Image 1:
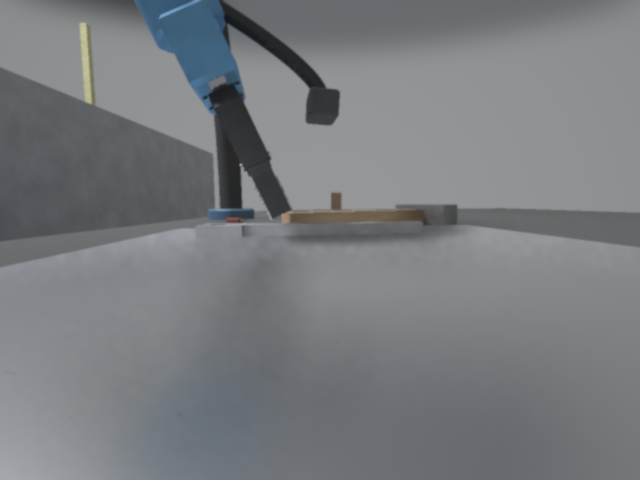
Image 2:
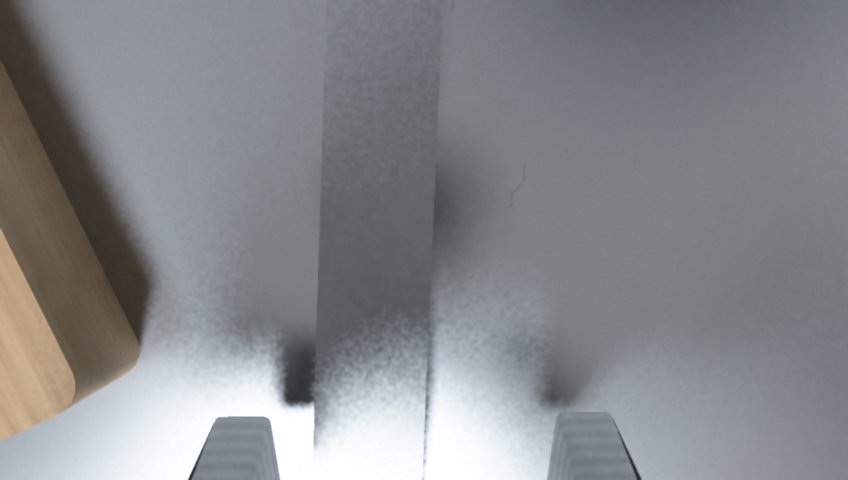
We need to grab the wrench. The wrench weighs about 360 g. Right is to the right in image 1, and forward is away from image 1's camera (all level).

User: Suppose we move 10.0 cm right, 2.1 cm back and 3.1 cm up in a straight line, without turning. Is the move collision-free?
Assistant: Yes
